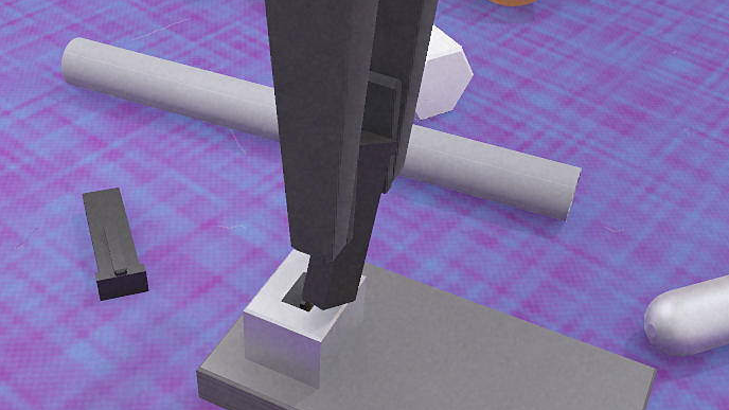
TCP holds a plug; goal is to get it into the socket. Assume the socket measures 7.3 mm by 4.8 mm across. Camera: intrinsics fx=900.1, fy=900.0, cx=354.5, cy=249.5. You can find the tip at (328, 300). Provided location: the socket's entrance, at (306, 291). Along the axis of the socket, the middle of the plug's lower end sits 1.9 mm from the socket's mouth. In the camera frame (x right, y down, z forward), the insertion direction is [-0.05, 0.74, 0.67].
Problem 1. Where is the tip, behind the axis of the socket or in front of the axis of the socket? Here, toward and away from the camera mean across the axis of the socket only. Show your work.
Tip at (328, 300), socket at (306, 291)
Gap along the axis ≈ 1.9 mm
Pushed straight in, it lands at (327, 309)
Its miss has a component of 17.1 px toward the viewer
Scale that way ≈ 4.78 px/mm
Offset = 17.1 / 4.78 = 3.6 mm
So: in front
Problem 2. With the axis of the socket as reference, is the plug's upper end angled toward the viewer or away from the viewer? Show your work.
If it were straight, the plug would be seen about 44° from end-on
It's seen about 64° from end-on
Its upper end leans 64 - 44 = 20° away from the viewer, so its tip points toward the viewer
So: away
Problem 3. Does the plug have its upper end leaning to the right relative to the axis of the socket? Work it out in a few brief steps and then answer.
Tip at (328, 300)
20 mm back along its center line: (357, 173)
If it were straight, that would be at (333, 194)
The difference has a component of 24.2 px to the right
At about 7.39 px/mm, that's 24.2 / 7.39 = 3.3 mm
Its upper end leans asin(3.3 / 20) = 9° that way, so its tip points to the left
So: yes
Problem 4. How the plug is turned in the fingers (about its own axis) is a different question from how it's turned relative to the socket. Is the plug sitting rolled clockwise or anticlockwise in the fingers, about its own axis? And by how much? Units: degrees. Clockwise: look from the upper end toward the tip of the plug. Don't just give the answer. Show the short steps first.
Across its tip, its midline runs from (317, 293) to (339, 307)
Square in the fingers, that would run from (314, 295) to (342, 305)
So it's rolled about 19° clockwise
So: clockwise, 19 degrees
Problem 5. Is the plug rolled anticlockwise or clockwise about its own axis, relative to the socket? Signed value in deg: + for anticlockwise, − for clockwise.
-19
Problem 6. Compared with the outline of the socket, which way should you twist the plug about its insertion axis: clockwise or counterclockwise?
Twist it counterclockwise.
